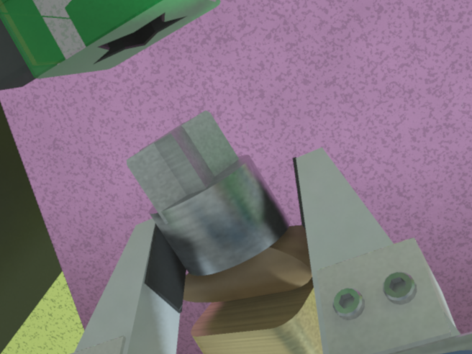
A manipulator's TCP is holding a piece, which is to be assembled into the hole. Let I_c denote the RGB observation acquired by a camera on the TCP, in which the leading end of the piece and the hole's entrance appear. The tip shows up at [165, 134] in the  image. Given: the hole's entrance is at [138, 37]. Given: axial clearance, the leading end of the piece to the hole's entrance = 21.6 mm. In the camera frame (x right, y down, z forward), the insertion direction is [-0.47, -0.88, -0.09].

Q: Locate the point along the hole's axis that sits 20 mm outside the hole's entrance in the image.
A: [181, 118]
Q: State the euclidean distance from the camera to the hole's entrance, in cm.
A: 10.7 cm
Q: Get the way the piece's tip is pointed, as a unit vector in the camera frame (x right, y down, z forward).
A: [-0.52, -0.84, -0.12]
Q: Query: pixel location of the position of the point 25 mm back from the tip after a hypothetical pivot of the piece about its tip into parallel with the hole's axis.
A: [216, 228]
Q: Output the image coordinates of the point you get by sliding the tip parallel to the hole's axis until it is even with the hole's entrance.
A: [119, 50]
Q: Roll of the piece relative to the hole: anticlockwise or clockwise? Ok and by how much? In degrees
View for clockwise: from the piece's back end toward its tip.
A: 25 degrees anticlockwise
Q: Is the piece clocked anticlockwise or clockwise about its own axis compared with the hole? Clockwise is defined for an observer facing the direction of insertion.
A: Anticlockwise
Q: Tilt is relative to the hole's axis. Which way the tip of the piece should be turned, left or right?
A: It should be turned to the right.
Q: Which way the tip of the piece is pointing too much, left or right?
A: It points too much to the left.
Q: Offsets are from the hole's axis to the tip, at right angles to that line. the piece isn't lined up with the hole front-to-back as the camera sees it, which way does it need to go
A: forward, toward the camera
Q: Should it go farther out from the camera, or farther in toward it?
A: Farther in toward the camera, 4.0 mm.
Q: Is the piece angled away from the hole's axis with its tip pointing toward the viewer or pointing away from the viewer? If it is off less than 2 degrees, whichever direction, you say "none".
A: none
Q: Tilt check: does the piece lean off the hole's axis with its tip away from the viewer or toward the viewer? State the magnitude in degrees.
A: 1 degree toward
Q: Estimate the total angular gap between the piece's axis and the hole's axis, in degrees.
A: 4
